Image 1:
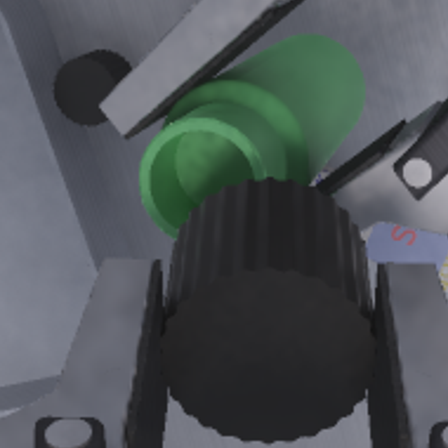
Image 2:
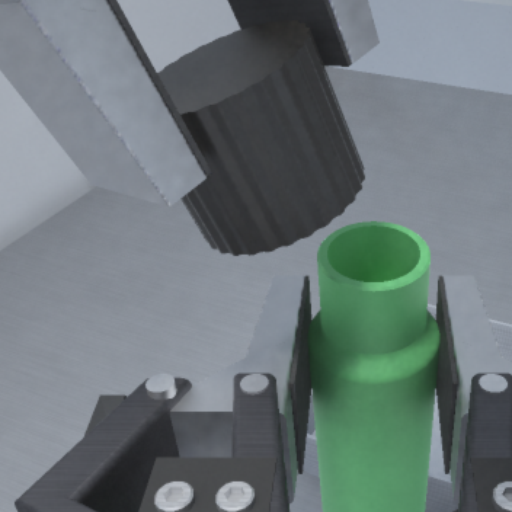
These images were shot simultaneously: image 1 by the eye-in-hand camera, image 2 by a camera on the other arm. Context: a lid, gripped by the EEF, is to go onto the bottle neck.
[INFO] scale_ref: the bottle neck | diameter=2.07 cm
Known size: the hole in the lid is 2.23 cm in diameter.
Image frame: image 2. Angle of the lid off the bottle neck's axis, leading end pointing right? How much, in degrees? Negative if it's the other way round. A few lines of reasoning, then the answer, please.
Leading end at [283, 200]
20 mm back along its center line: [227, 85]
If it were straight, that would be at [271, 79]
The difference has a component of 45.6 px left
At about 7.08 px/mm, that's 45.6 / 7.08 = 6.4 mm
Its tail end leans asin(6.4 / 20) = 19° that way, so its leading end points right
So: 19

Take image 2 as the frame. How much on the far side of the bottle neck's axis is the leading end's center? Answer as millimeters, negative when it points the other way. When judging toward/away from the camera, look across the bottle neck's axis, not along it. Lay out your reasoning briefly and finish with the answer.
Image 2: leading end at [283, 200], bottle neck at [373, 252]
Image 1: leading end at [269, 264], bottle neck at [202, 184]
Let g be the gap along the axis, d the offset away from image 2's camera, and s the offset to the right in image 2
s ≈ -14.9 mm
In image 2 it looks 8.4 mm out along the axis: 0.8 g + 0.6 d + 0.04 s = 8.4
In image 1 it looks 0.1 mm out along the axis: 0.33 g + 0.94 d + 0.03 s = 0.1
Solving: g = 14.7 mm, d = -4.6 mm
So: -4.6

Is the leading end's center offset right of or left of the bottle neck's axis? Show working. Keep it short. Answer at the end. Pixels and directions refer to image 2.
Leading end at [283, 200], bottle neck at [373, 252]
Gap along the axis ≈ 14.8 mm
Pushed straight on, it lands at [291, 272]
Its miss has a component of 83.6 px left
Scale that way ≈ 5.62 px/mm
Offset = 83.6 / 5.62 = 14.9 mm
So: Left
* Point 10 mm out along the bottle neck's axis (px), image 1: [184, 199]
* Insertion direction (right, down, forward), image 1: [0.18, -0.33, 0.93]
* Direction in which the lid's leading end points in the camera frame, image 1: [-0.01, -0.58, 0.81]
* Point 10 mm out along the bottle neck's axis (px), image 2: [373, 205]
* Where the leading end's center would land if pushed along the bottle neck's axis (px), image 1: [288, 237]
